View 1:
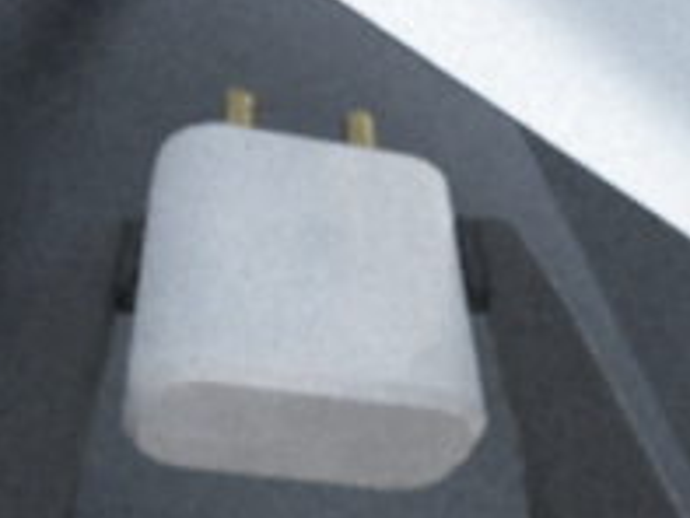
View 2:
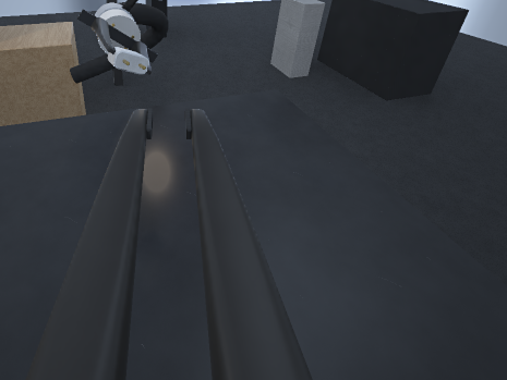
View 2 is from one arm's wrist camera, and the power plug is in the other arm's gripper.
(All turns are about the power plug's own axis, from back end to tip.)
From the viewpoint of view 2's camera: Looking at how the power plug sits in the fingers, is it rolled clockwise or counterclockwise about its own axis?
Counterclockwise
